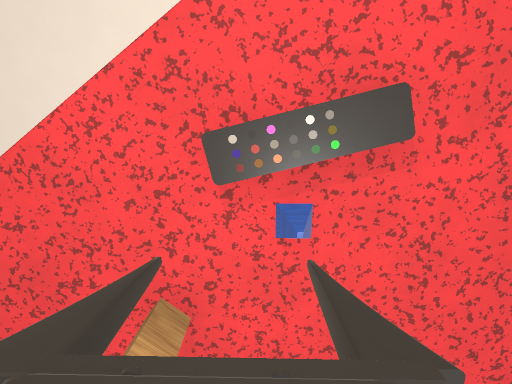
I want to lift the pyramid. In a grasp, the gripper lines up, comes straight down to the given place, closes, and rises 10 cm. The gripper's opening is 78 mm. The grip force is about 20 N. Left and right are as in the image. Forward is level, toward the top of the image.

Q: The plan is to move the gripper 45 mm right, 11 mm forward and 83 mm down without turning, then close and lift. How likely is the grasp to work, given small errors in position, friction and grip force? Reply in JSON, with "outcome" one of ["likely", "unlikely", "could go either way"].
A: {"outcome": "unlikely"}

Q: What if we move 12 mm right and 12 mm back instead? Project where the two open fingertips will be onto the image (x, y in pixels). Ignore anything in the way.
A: [185, 281] and [328, 284]

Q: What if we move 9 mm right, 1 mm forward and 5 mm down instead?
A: [180, 253] and [321, 256]
